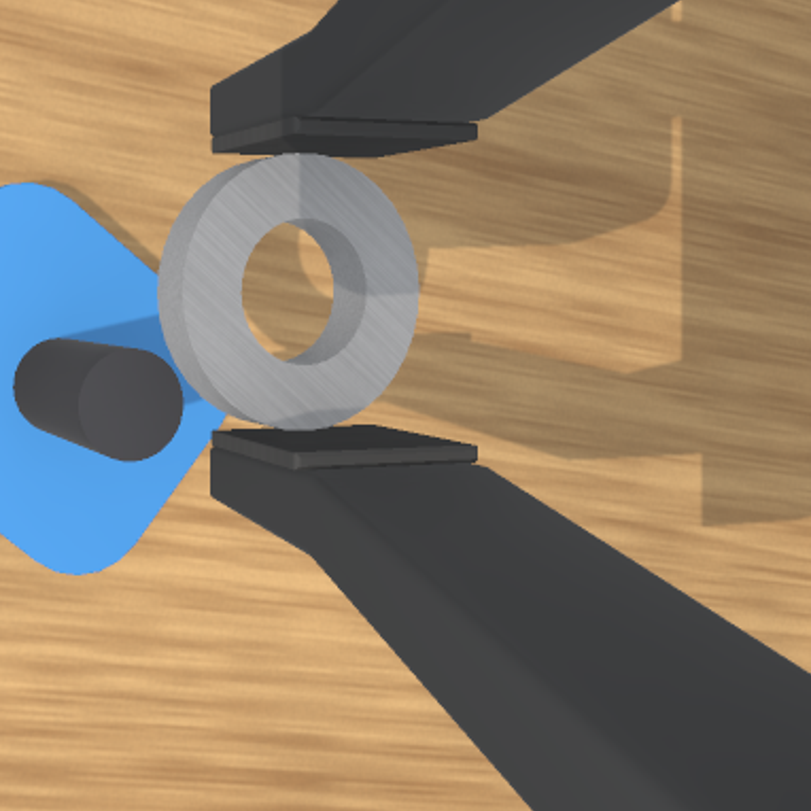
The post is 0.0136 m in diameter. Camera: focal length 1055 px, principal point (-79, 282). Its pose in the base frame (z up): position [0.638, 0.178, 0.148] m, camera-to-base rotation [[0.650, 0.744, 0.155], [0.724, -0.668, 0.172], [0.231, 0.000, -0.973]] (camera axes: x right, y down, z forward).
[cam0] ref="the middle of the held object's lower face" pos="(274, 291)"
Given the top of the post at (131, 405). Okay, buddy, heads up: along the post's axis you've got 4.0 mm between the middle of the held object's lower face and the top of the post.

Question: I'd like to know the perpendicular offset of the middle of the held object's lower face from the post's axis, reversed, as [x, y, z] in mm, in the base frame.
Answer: [-1.0, -21.5, 0.0]
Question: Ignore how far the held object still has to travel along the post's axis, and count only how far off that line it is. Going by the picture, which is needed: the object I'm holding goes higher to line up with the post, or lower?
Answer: lower
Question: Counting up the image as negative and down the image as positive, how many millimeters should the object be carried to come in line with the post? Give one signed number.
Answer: +15.6 mm
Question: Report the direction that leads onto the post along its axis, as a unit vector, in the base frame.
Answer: [0.00, 0.00, -1.00]
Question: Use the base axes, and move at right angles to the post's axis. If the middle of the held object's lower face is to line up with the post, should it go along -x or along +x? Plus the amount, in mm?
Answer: 1.0 mm -x
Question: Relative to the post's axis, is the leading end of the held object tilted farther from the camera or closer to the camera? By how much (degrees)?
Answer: 3 deg closer
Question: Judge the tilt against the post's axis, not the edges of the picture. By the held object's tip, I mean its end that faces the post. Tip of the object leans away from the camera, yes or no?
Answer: No
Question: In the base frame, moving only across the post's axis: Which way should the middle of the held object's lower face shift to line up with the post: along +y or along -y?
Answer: -y
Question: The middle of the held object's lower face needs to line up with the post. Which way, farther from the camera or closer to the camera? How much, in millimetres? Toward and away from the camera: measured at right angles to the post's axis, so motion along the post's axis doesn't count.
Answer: 14.8 mm closer
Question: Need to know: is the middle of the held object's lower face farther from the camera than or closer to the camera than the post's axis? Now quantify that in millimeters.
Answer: 14.8 mm farther
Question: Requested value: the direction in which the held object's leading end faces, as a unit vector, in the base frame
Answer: [-0.04, -0.05, -1.00]
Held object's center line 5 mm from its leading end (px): (300, 291)
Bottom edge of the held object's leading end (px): (260, 423)
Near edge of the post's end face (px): (78, 399)
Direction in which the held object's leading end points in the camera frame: [-0.29, 0.00, 0.96]
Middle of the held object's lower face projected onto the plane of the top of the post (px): (256, 291)
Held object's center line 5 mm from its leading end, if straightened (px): (298, 291)
